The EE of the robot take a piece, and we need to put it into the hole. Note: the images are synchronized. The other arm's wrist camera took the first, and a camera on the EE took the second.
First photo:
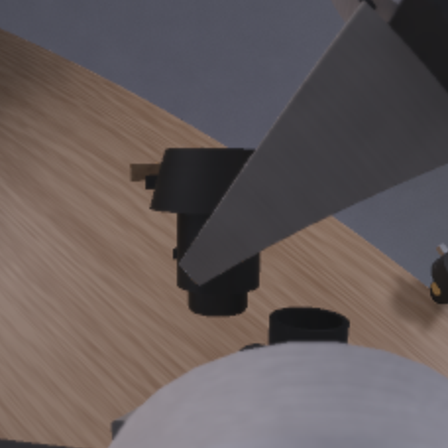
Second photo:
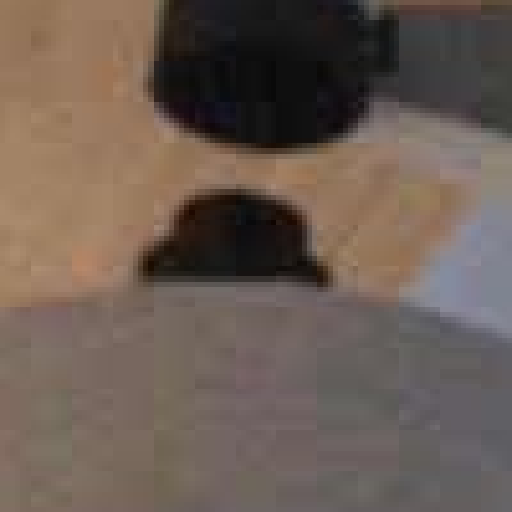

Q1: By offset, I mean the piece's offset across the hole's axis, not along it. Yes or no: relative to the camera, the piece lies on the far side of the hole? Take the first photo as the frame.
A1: Yes

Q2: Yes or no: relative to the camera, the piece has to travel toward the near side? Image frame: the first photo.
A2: Yes
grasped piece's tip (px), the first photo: (217, 308)
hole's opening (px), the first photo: (309, 318)
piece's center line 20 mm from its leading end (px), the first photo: (219, 238)
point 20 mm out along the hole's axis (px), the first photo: (315, 248)
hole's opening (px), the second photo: (259, 95)
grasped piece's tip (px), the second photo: (241, 222)
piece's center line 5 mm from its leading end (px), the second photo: (237, 259)
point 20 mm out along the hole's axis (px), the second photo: (239, 272)
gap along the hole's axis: 1 mm
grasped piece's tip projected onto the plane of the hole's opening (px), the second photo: (242, 214)
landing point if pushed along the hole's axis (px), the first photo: (217, 311)
